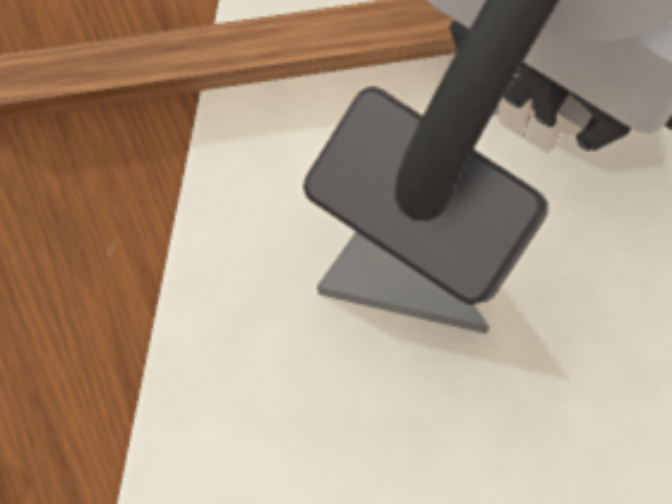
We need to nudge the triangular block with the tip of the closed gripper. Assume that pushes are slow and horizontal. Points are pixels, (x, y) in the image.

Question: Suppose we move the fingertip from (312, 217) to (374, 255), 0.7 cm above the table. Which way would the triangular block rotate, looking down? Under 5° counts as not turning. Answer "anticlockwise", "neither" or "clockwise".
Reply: neither
